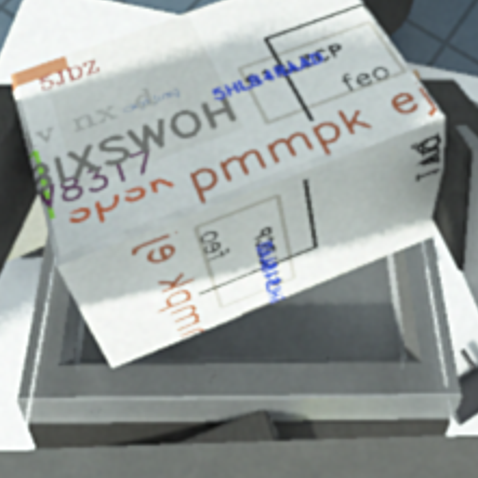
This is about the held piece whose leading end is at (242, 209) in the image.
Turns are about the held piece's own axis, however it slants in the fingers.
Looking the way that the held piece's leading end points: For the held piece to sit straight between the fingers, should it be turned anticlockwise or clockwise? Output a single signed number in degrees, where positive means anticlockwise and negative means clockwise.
-19
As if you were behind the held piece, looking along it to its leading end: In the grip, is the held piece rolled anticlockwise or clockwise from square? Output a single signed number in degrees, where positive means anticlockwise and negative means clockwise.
+19
